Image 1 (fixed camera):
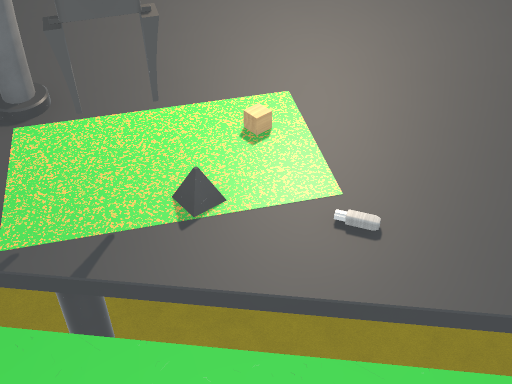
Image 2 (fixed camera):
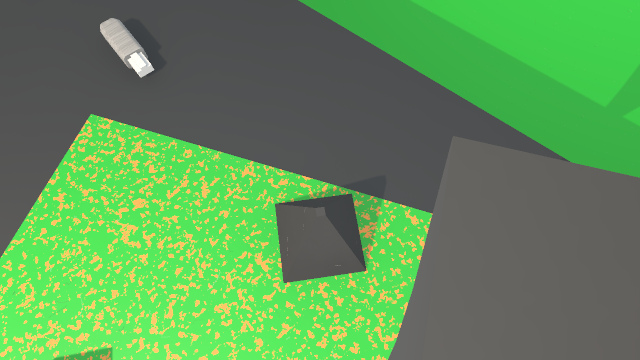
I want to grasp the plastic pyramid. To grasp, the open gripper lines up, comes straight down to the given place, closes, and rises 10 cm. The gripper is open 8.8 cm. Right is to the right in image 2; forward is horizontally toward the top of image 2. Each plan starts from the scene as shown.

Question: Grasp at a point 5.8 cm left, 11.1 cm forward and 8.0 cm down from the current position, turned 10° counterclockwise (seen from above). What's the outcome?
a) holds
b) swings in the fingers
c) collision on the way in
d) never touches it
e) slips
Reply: d

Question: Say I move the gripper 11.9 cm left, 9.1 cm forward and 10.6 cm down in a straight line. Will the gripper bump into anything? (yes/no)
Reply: yes

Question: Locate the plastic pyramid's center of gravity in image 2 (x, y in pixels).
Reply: (319, 230)
